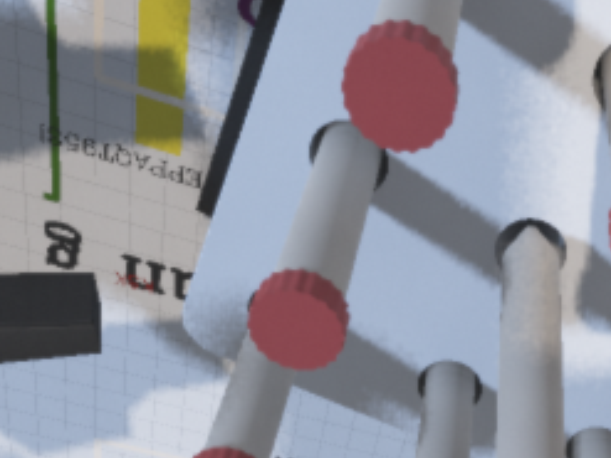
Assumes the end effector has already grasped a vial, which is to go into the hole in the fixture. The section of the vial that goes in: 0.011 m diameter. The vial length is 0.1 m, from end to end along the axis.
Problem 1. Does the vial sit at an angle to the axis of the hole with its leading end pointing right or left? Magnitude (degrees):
0°
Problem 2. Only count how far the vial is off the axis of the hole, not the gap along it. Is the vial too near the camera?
Yes
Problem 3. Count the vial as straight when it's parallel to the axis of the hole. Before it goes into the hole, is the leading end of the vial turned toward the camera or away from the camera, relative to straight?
toward
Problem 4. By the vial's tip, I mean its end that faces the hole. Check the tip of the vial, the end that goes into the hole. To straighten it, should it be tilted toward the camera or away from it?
Away from it
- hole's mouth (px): x=530, y=252
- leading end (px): x=531, y=232
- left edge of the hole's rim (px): x=494, y=251
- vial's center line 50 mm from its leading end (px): x=530, y=416
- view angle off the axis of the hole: 29°
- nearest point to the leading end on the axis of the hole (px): x=530, y=252
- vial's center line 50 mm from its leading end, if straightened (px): x=528, y=388
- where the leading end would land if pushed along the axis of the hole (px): x=531, y=231
